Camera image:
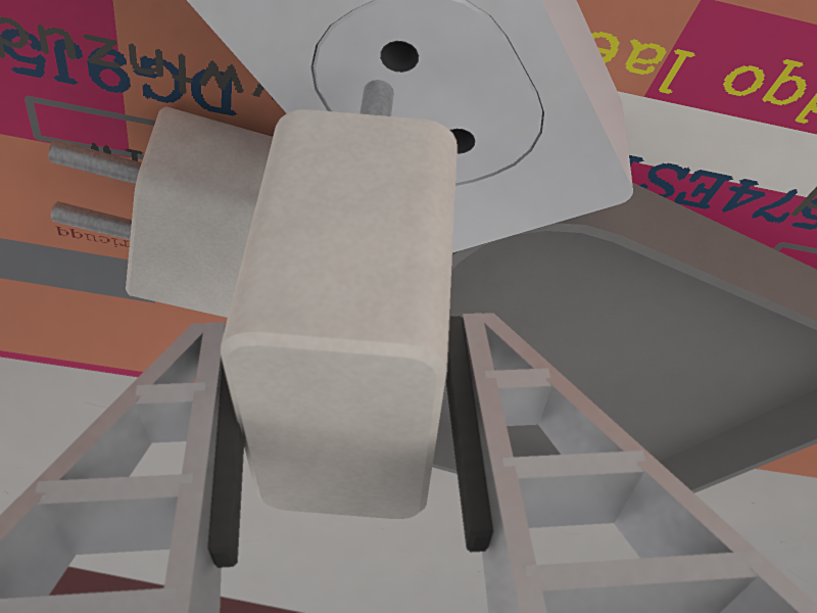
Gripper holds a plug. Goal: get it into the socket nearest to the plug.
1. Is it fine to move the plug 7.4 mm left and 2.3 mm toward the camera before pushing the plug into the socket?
Not yet. That move goes the wrong way. Tilt the plug's tail end 3° away from the camera, pivoting on its tip. Roll it 32° counterclockwise, as seen from its tail end. Shift the plug 7.4 mm right and 2.3 mm toward the camera. Then guide it straight in.

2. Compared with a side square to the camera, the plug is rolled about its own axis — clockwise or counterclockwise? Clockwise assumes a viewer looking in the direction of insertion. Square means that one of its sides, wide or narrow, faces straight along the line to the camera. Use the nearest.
counterclockwise

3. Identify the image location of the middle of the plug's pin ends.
[378, 140]

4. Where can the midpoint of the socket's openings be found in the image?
[430, 101]

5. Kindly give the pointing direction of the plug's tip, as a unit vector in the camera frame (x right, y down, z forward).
[0.06, -0.79, 0.60]

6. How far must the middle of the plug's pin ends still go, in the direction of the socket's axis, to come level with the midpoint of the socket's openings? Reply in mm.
7.3 mm

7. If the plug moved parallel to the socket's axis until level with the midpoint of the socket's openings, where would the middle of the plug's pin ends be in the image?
[381, 107]

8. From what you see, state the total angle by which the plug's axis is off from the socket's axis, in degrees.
3°
